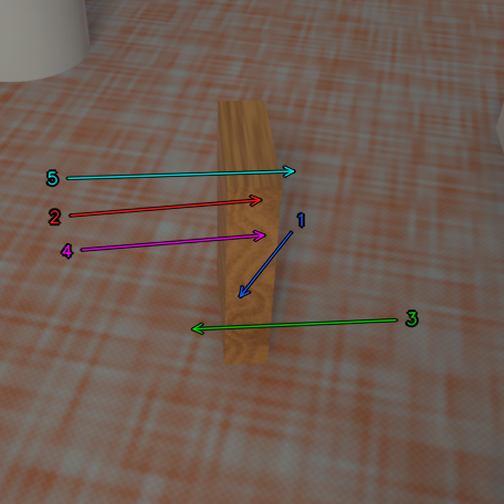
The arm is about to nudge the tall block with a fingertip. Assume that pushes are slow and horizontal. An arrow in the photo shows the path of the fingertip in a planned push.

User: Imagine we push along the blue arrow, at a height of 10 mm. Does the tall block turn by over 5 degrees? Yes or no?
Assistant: Yes
